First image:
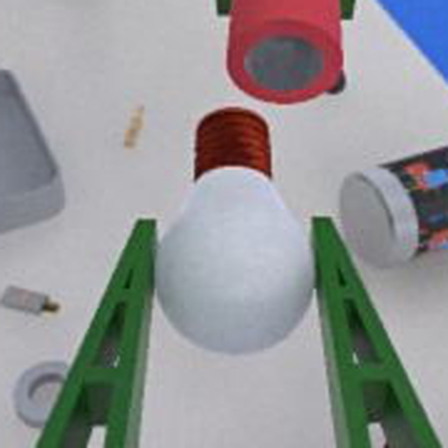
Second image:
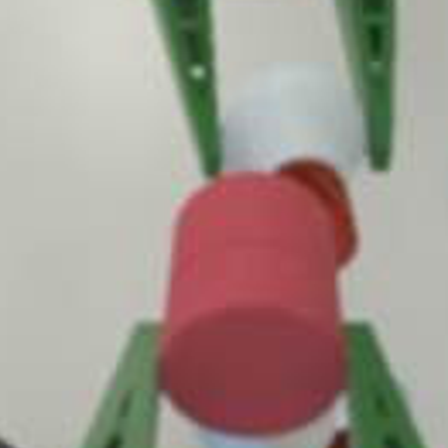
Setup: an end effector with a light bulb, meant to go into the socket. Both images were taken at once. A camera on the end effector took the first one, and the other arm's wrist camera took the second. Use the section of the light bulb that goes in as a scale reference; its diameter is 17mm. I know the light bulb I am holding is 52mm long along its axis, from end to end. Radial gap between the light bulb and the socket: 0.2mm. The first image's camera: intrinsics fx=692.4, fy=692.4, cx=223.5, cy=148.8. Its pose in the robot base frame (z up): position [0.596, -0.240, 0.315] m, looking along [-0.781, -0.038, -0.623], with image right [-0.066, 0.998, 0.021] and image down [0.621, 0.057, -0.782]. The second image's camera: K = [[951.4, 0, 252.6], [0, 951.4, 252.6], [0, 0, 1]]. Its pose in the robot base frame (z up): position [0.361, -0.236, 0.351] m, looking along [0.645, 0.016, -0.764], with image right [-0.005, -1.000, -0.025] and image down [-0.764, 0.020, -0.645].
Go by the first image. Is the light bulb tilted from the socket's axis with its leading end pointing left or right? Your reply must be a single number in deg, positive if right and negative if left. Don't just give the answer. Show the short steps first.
Leading end at (232, 130)
50 mm back along its center line: (235, 341)
If it were straight, that would be at (215, 341)
The difference has a component of 20.0 px right
At about 5.58 px/mm, that's 20.0 / 5.58 = 3.6 mm
Its tail end leans asin(3.6 / 50) = 4° that way, so its leading end points left
So: -4
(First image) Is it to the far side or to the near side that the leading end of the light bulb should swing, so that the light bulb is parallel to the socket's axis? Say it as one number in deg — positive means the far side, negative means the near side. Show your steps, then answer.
If it were straight, the light bulb would be seen about 49° from end-on
It's seen about 49° from end-on
Its tail end leans 49 - 49 = 0°
So: 0
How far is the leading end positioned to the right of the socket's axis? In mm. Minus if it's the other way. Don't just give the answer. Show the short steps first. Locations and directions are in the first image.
Leading end at (232, 130), socket at (284, 64)
Gap along the axis ≈ 11.2 mm
Pushed straight in, it lands at (235, 94)
Its miss has a component of 47.1 px left
Scale that way ≈ 4.37 px/mm
Offset = 47.1 / 4.37 = 10.8 mm
So: -10.8
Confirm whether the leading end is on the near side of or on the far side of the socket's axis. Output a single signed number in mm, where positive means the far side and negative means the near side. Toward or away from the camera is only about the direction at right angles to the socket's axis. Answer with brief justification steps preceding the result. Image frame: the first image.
The first image: leading end at (232, 130), socket at (284, 64)
The second image: leading end at (314, 246), socket at (253, 238)
Let g be the gap along the axis, d the offset away from the first image's camera, and s the offset to the right in the first image
s ≈ -10.8 mm
In the first image it looks 14.9 mm out along the axis: 0.69 g + 0.72 d + 0.04 s = 14.9
In the second image it looks -1.5 mm out along the axis: 0.6 g - 0.8 d - 0.01 s = -1.5
Solving: g = 11.3 mm, d = 10.5 mm
So: 10.5
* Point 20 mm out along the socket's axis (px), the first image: (282, 132)
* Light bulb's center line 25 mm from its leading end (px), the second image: (298, 170)
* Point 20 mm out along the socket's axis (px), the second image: (253, 172)
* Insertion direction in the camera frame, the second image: [0.00, 0.61, -0.79]
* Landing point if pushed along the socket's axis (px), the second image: (317, 286)
